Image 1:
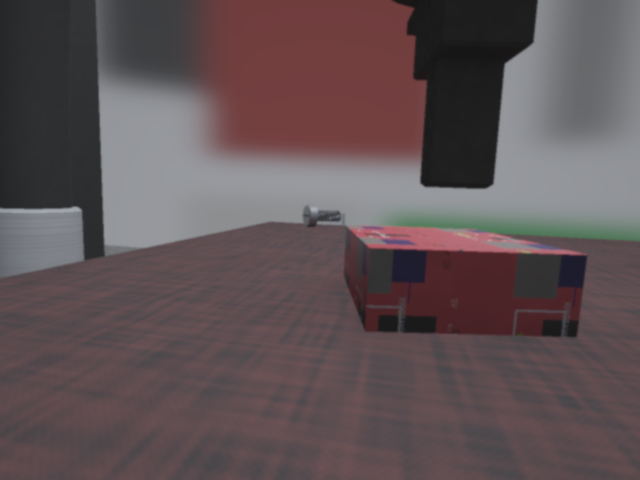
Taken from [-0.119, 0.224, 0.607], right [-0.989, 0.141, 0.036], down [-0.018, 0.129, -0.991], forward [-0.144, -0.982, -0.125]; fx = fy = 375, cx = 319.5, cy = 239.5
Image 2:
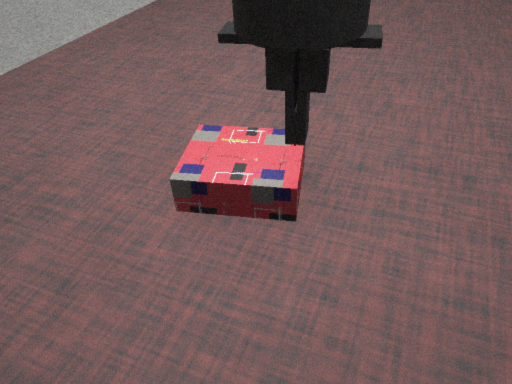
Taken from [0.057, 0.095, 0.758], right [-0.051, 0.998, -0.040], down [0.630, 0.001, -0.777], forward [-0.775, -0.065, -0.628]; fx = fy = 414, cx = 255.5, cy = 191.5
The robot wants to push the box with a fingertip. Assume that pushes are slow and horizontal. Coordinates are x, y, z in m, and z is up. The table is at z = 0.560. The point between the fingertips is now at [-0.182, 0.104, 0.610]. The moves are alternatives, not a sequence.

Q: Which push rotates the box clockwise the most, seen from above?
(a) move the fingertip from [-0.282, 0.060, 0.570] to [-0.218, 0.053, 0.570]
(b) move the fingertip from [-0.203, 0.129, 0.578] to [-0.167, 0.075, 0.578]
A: (b)

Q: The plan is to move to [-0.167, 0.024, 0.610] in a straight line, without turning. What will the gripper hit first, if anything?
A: Nothing

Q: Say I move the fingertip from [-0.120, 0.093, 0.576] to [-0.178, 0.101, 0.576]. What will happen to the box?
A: It slides, and turns counterclockwise by about 25° (seen from above).
